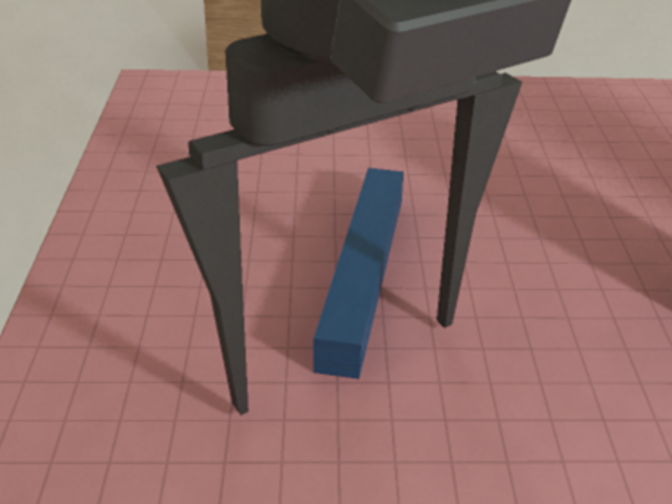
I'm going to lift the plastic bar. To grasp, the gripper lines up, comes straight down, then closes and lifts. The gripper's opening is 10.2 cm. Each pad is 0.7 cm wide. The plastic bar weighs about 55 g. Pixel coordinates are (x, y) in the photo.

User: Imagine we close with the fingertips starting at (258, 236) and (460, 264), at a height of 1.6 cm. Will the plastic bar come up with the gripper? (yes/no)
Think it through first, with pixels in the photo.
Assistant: Way in: clear.
The fingers overlap it by 0.4 cm from their tips.
Width at the pads: 2.0 cm
Once gripped, the pads press on it head-on.
Weight: about 55 g
Center of mass: (364, 260), 0.1 cm horizontally from the middle of where it's gripped
The pads can hold that.
Answer: yes
